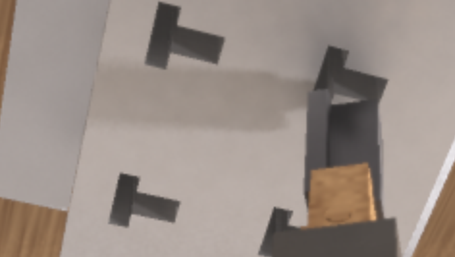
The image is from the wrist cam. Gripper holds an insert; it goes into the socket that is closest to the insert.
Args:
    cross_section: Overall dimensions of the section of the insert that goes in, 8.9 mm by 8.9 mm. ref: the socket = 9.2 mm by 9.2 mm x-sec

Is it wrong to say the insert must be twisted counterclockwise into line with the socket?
Yes

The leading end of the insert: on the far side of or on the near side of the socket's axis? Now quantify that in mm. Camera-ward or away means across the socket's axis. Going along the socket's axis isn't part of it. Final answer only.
far side, 2.6 mm

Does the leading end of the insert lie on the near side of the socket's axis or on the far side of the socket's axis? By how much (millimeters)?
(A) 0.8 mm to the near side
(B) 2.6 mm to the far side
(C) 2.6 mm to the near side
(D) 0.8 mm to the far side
B

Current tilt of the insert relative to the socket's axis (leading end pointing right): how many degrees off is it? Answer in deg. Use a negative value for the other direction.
3

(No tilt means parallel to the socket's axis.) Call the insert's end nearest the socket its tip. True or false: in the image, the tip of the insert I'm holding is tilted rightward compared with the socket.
True

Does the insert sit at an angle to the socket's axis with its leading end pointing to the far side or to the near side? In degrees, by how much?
0°

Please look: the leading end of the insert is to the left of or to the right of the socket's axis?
left

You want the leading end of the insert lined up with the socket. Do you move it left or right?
right

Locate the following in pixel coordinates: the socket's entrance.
(351, 83)

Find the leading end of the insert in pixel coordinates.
(346, 114)

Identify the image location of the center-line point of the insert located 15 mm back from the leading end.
(346, 180)

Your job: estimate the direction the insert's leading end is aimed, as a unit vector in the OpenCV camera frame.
[0.00, -0.70, 0.72]

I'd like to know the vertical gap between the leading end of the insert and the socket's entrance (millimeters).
3.2 mm

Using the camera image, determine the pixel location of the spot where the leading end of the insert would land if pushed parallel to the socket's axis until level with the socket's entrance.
(345, 101)
